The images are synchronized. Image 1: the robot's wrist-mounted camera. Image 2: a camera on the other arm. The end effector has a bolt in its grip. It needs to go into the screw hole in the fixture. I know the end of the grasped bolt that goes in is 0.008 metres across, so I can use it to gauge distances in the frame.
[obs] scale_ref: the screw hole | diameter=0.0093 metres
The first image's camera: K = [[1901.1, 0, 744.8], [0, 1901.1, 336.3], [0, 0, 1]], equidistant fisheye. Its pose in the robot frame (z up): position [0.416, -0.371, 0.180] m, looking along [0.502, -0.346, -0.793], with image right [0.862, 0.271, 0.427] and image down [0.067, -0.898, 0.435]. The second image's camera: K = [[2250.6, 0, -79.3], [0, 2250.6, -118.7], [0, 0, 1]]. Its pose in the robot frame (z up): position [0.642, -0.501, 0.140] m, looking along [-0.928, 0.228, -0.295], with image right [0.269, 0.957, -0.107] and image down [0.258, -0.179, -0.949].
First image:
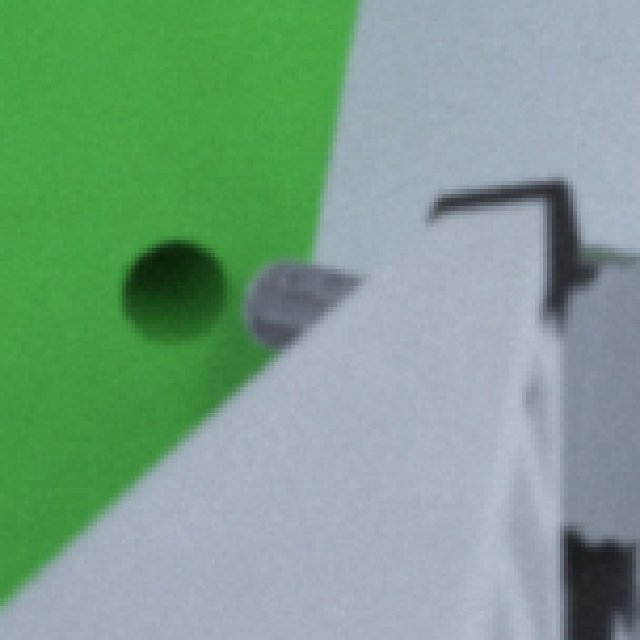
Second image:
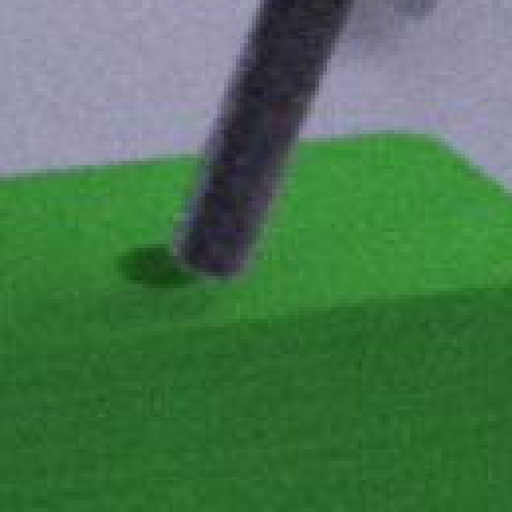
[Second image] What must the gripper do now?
Swing the bolt's rear end 16° left and 10° away from the camera, pivoting on its tip. Move the bolt 4.3 mm left and 7.1 mm away from the camera. Then slide it straight in.
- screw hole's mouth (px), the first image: (174, 293)
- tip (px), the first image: (282, 304)
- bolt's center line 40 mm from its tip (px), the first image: (591, 390)
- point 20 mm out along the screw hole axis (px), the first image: (225, 378)
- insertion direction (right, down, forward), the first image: [-0.45, -0.34, 0.82]
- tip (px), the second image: (206, 255)
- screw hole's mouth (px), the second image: (161, 266)
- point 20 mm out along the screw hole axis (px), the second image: (165, 75)
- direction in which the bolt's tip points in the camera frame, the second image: [-0.25, 0.86, 0.45]
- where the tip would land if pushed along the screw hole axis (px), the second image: (204, 300)
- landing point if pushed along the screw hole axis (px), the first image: (269, 286)
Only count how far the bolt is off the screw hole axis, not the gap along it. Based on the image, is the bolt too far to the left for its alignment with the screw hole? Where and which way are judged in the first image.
No
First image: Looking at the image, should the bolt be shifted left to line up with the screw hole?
Yes
